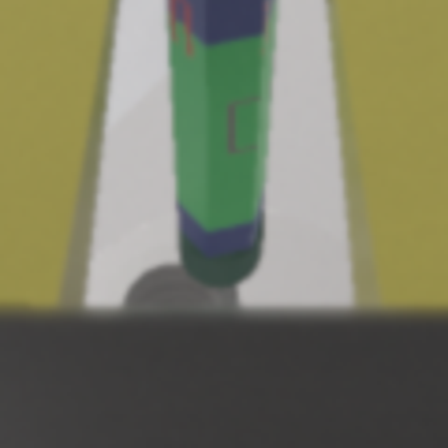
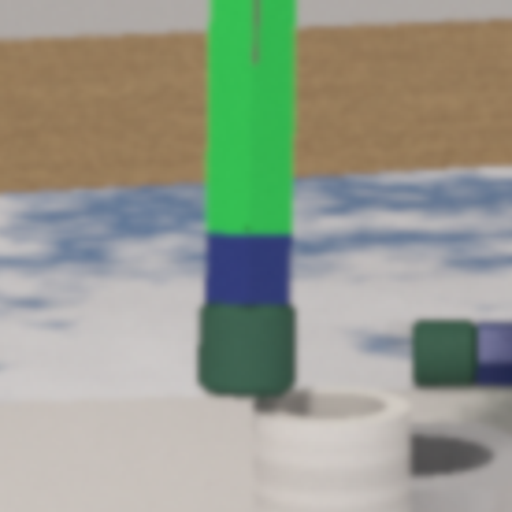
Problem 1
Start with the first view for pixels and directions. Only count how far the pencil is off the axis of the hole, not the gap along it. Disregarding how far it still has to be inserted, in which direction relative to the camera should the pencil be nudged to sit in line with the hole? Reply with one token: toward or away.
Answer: toward
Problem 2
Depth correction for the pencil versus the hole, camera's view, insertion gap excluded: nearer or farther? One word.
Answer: nearer
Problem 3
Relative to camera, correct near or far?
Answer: Near
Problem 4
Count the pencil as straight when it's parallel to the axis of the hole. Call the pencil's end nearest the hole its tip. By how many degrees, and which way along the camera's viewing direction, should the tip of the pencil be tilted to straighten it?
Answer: 6° toward the camera
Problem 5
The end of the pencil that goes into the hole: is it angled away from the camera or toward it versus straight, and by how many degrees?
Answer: Away from the camera, 6°
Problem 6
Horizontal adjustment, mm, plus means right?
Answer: -7 mm
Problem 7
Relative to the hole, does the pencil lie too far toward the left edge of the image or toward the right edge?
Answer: It lies too far toward the right edge.
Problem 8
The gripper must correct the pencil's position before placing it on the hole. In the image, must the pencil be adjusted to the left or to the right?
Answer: To the left
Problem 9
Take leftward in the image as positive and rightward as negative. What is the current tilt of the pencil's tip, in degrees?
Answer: 3°
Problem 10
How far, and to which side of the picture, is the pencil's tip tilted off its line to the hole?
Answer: 3° to the left
